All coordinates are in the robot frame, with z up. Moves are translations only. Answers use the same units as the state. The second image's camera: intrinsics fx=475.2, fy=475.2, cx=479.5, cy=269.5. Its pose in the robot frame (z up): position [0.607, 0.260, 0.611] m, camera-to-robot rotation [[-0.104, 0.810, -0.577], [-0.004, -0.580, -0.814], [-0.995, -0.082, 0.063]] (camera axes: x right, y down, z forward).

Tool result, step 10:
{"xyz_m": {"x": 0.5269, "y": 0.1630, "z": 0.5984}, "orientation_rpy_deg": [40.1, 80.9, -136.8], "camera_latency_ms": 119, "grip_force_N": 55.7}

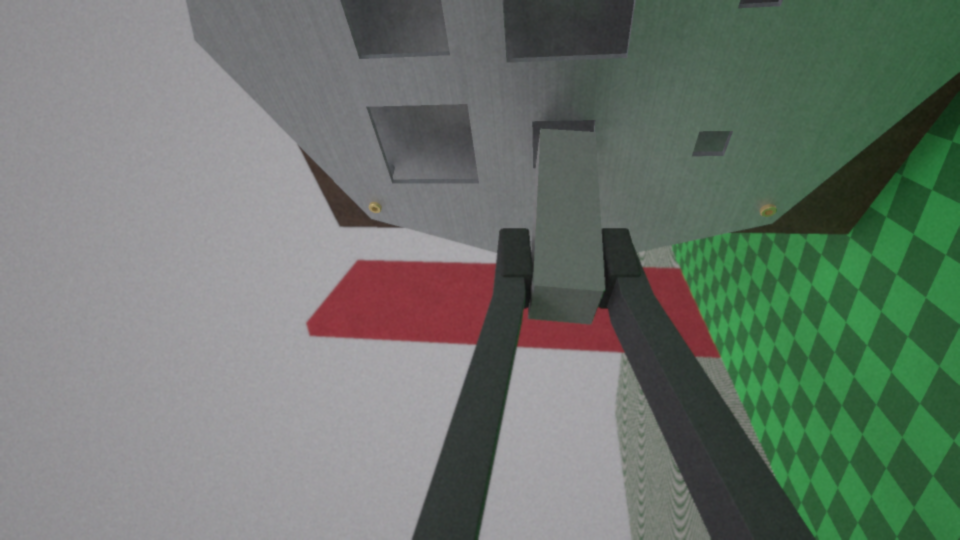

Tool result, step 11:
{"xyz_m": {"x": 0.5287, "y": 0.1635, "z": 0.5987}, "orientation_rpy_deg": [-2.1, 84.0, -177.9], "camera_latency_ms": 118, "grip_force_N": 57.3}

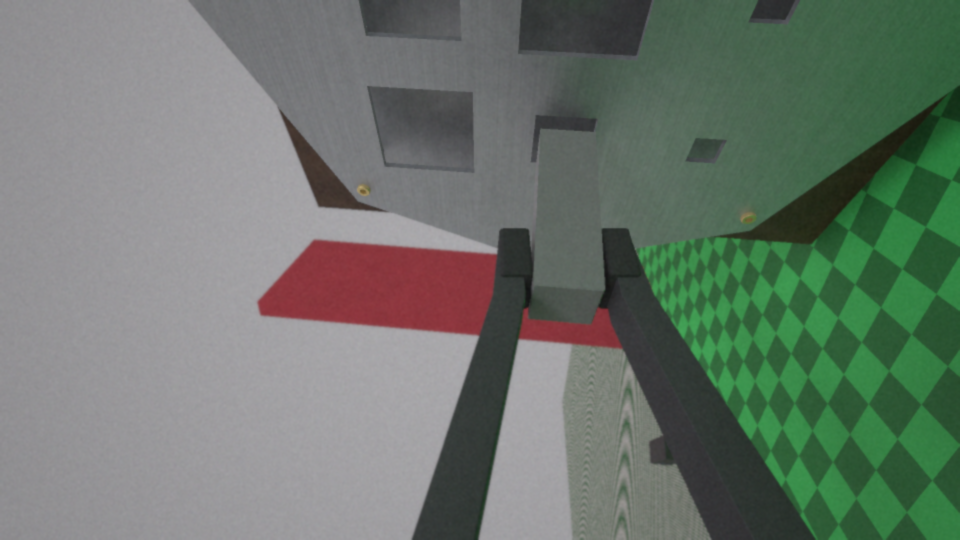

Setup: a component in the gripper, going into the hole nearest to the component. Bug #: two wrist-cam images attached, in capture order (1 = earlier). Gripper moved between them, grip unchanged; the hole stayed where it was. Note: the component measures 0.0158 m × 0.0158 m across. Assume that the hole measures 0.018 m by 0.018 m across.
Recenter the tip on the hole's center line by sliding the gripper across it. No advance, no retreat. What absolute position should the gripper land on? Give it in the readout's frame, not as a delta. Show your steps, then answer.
Now at {"x": 0.5287, "y": 0.1635, "z": 0.5987}
Move by {"x": 0.0000, "y": 0.0003, "z": 0.0005}
x: 0.5287 + 0.0000 = 0.5287
y: 0.1635 + 0.0003 = 0.1638
z: 0.5987 + 0.0005 = 0.5992
Answer: {"x": 0.5287, "y": 0.1638, "z": 0.5992}

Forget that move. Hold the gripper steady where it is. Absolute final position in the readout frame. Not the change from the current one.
{"x": 0.5287, "y": 0.1635, "z": 0.5987}
